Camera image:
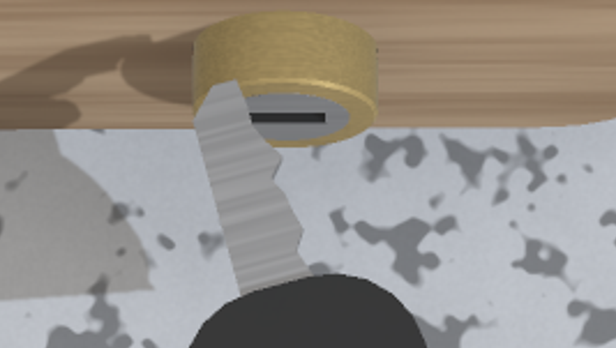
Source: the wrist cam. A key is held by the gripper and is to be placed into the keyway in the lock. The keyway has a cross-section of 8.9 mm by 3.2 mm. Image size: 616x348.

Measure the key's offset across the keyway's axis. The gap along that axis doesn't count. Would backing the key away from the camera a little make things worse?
No
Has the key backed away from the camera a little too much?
No
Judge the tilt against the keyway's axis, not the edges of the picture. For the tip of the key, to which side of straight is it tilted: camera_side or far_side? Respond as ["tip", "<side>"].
["tip", "camera_side"]
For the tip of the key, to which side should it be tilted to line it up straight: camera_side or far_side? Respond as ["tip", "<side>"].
["tip", "far_side"]
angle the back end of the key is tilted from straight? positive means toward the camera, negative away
-2°
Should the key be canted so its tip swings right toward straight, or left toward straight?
Right
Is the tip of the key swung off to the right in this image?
No.
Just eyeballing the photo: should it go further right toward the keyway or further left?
It should go further right.
